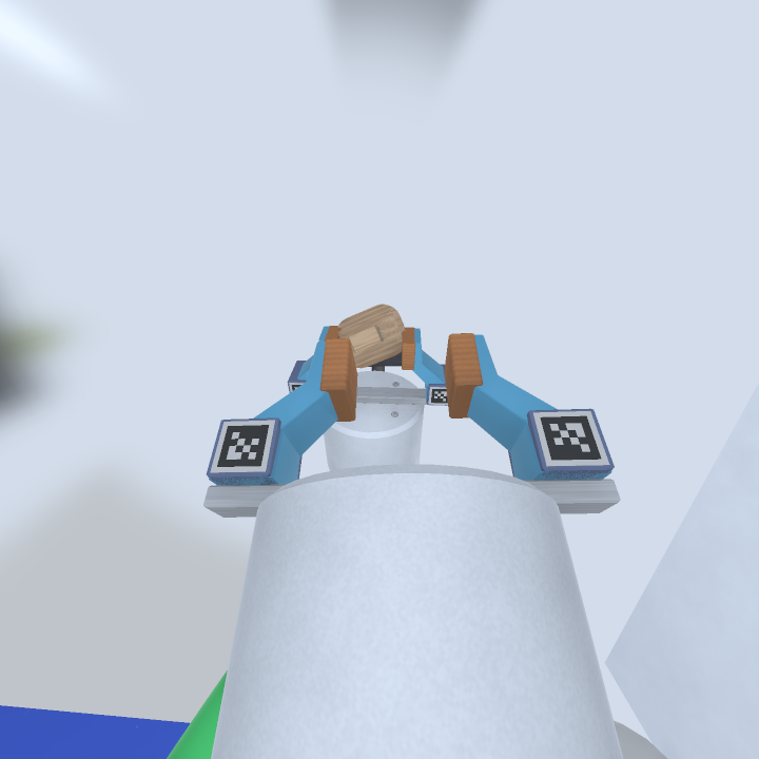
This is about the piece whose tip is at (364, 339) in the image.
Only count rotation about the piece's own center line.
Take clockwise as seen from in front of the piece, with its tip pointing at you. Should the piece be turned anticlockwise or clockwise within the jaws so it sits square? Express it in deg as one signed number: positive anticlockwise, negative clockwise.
-24

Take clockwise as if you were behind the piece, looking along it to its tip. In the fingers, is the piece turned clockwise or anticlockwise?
Clockwise

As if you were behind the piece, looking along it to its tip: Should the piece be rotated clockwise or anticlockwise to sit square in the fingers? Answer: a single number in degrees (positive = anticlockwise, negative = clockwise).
24

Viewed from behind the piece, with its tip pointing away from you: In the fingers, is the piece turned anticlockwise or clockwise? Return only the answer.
Clockwise
